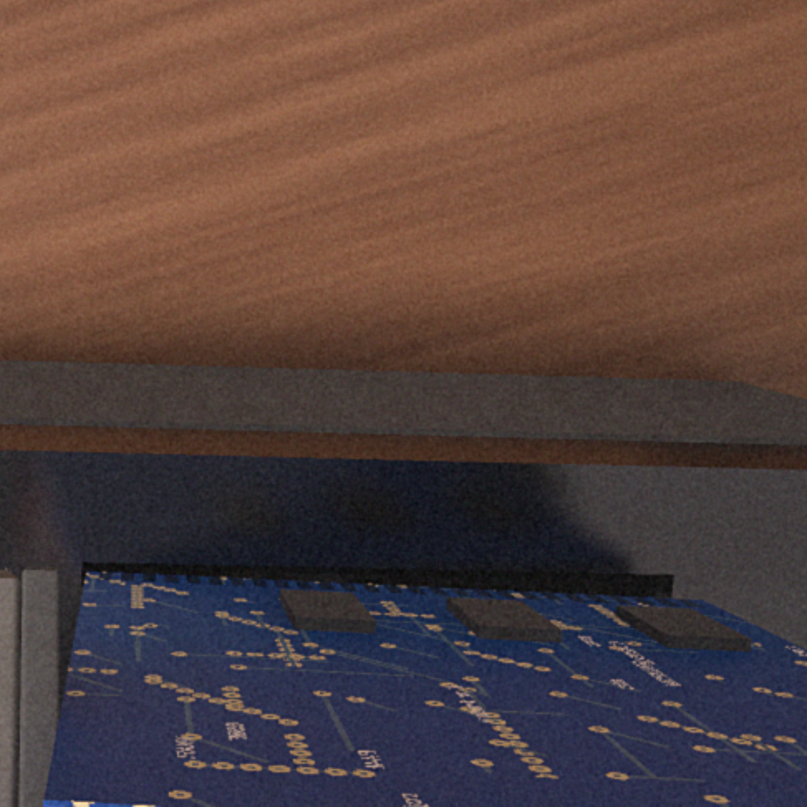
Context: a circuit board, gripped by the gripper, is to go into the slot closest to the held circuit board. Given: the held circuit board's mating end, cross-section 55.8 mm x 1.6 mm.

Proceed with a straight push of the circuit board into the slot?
Not yet. Tilt the circuit board's back end 6.2° right and 6.1° down in the image, pivoting on its leading end. Then guide it straight in.
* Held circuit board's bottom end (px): [389, 593]
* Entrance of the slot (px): [380, 580]
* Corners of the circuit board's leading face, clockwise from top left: [95, 571], [693, 599], [692, 616], [94, 588]
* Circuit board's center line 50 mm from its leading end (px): [558, 768]
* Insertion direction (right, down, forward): [-0.05, -0.13, 0.99]
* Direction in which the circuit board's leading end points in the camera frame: [0.06, -0.03, 1.00]
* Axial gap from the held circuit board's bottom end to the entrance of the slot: 3 mm
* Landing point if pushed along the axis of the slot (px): [379, 583]
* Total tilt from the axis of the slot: 8.7°
